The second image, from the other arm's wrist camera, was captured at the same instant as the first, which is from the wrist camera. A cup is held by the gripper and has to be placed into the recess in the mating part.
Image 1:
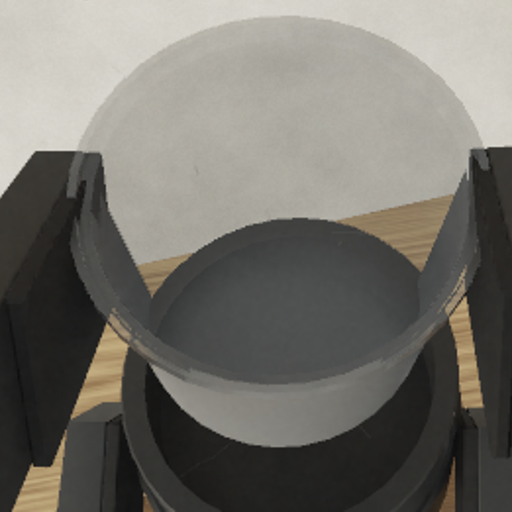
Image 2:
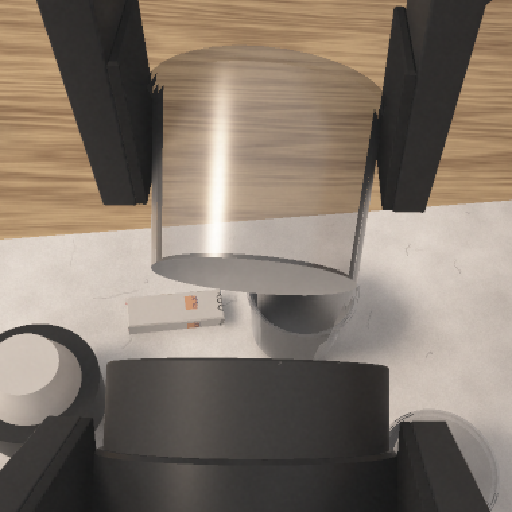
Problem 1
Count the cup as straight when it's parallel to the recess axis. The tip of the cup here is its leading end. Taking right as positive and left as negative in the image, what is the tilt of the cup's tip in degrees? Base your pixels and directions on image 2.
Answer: -3°
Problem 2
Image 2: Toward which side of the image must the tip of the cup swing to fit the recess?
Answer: Right
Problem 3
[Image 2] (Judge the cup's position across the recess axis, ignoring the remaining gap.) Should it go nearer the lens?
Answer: Yes
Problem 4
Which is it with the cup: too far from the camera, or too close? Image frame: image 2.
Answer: Too far from the camera, 3.6 mm.
